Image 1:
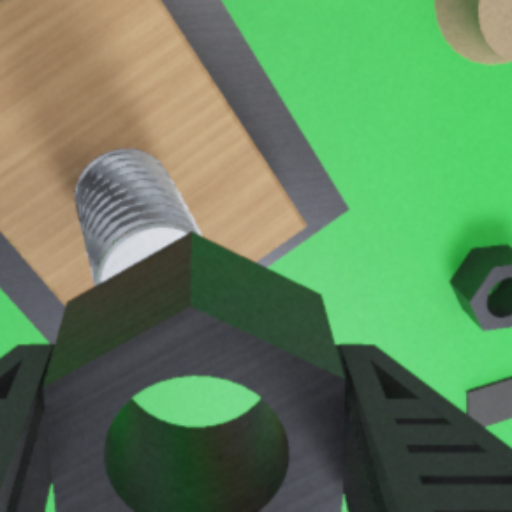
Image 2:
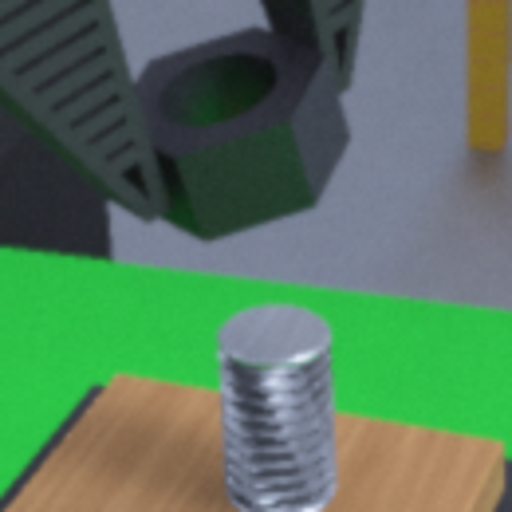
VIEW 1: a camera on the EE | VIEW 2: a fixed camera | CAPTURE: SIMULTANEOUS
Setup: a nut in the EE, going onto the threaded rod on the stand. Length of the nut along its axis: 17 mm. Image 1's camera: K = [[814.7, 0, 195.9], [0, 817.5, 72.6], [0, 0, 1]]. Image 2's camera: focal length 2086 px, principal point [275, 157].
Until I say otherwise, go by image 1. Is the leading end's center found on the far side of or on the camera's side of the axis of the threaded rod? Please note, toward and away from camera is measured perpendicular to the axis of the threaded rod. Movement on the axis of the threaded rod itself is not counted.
camera's side
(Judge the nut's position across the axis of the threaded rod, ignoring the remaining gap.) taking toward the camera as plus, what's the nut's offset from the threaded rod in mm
+5 mm
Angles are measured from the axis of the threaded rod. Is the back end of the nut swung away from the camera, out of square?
No
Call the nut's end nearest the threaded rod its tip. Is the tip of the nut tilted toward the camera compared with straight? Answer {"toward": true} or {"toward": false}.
{"toward": false}
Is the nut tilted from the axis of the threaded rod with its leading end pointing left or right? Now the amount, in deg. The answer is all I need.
right, 13°
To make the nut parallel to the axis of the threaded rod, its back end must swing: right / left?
right
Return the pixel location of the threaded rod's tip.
[156, 278]
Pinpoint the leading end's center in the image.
[196, 360]
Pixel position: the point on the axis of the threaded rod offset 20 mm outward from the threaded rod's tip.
[185, 353]
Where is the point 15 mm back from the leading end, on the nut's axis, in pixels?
[196, 443]
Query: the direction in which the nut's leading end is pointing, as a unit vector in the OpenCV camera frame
[0.00, -0.28, 0.96]
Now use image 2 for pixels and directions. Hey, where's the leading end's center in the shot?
[245, 173]
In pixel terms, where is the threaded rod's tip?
[273, 332]
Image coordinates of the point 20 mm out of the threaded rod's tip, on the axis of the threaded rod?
[268, 228]
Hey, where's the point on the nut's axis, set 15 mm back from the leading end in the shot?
[220, 99]
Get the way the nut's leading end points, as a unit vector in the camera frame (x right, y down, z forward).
[0.26, 0.80, 0.54]
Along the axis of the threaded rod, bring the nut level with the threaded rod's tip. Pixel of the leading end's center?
[252, 321]
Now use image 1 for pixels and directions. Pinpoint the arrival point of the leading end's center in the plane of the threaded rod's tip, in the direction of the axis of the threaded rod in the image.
[152, 250]
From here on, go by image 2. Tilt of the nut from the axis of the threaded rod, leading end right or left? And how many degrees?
right, 13°
